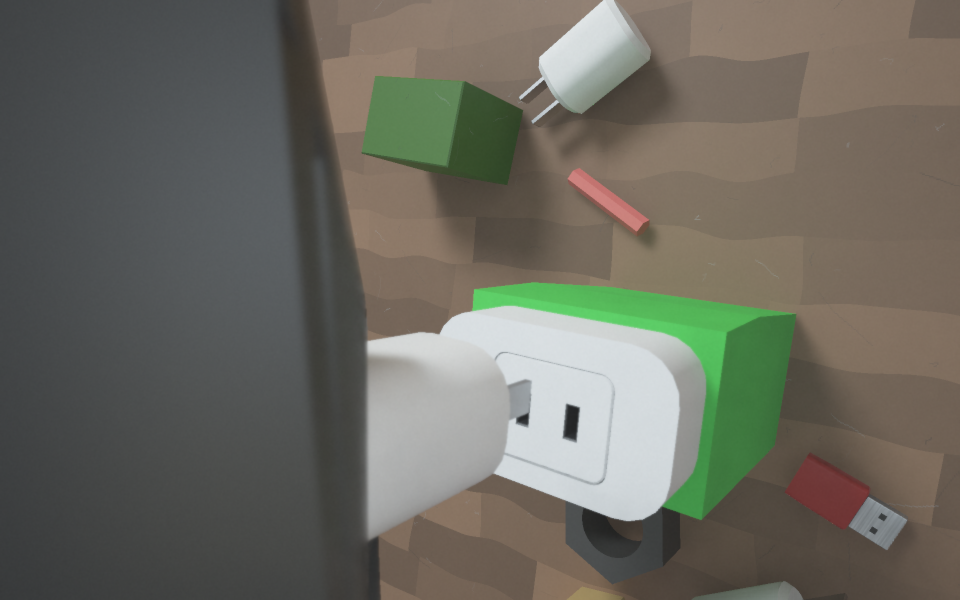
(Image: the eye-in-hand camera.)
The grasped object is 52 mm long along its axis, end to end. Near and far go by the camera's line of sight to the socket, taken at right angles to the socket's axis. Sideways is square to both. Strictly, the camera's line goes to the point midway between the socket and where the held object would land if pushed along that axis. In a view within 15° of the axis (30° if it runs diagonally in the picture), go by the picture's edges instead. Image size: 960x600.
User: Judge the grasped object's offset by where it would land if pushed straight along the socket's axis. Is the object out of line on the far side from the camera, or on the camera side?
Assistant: On the camera side, 7 mm.
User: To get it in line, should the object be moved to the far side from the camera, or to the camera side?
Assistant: To the far side from the camera, 7 mm.
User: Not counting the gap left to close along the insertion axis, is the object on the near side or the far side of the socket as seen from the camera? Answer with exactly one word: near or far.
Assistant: near
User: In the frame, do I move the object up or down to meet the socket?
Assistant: down
